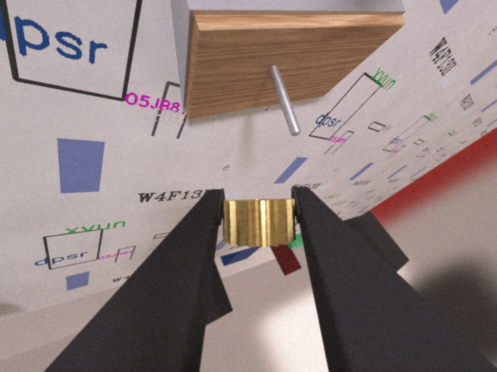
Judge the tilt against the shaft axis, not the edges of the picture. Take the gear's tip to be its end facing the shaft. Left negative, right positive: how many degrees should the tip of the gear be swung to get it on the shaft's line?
-17°

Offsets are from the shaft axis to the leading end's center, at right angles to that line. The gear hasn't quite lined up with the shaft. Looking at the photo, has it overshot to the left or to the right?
It has overshot to the left.

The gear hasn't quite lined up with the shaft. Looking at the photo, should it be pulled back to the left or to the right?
It should be pulled back to the right.

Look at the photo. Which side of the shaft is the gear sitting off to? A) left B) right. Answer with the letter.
A

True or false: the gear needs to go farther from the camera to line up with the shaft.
True

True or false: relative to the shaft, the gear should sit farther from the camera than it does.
True

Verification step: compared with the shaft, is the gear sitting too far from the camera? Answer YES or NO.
NO
